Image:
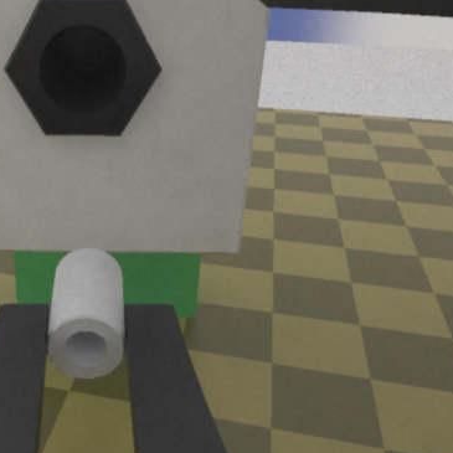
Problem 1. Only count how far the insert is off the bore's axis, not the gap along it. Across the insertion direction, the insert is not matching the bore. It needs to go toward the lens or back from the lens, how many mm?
Toward the lens, 32 mm.
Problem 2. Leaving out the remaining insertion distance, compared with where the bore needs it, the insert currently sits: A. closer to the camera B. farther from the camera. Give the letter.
B
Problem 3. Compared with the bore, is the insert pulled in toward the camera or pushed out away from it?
Pushed out
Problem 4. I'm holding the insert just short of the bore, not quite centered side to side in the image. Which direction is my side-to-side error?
Rightward.
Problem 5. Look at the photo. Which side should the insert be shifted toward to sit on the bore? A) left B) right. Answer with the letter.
A
